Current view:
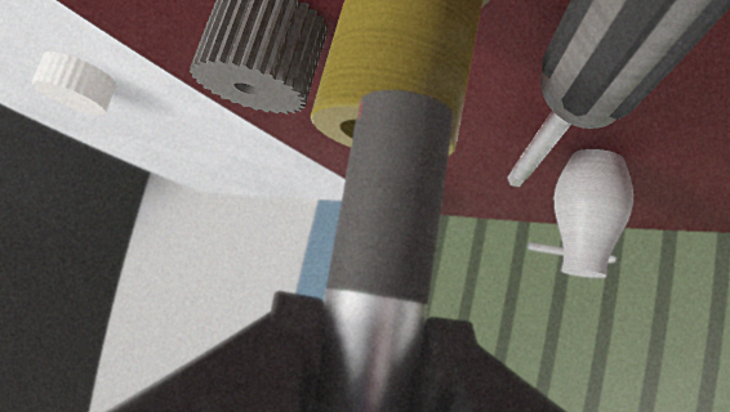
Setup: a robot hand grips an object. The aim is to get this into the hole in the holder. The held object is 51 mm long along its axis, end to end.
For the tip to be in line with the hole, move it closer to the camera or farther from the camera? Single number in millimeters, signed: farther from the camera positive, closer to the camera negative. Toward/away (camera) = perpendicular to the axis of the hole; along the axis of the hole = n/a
18.5
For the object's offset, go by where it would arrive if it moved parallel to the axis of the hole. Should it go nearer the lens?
No
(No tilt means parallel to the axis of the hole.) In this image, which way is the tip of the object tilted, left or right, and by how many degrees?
Left, 3 degrees
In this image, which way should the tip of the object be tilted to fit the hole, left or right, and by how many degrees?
Right, 3 degrees
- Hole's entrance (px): [382, 136]
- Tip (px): [407, 107]
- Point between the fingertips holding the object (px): [366, 339]
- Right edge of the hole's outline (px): [424, 146]
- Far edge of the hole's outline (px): [379, 148]
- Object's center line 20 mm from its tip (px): [386, 237]
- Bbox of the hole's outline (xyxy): [339, 119, 424, 151]
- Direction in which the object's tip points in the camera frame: [0.14, -0.92, 0.36]
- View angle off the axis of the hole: 72°
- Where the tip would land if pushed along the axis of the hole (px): [407, 104]
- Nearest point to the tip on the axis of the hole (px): [381, 139]
